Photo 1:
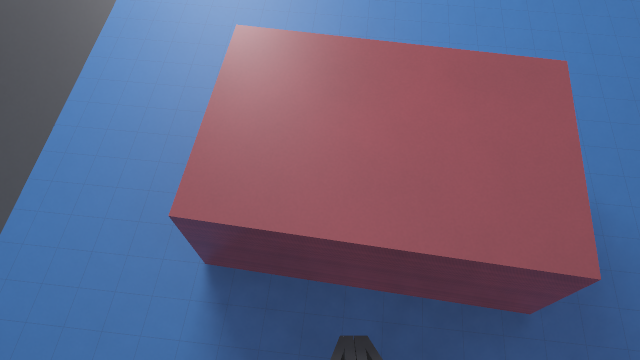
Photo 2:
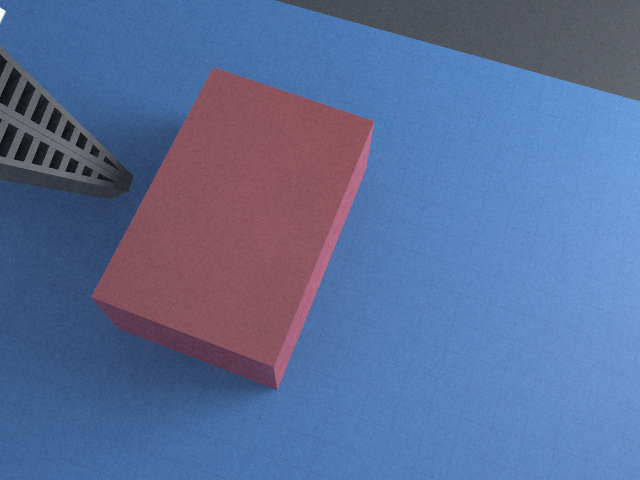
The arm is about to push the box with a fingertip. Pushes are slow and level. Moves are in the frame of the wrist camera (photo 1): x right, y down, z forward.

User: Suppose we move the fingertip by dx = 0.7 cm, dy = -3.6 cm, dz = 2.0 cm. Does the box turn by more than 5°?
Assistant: No.
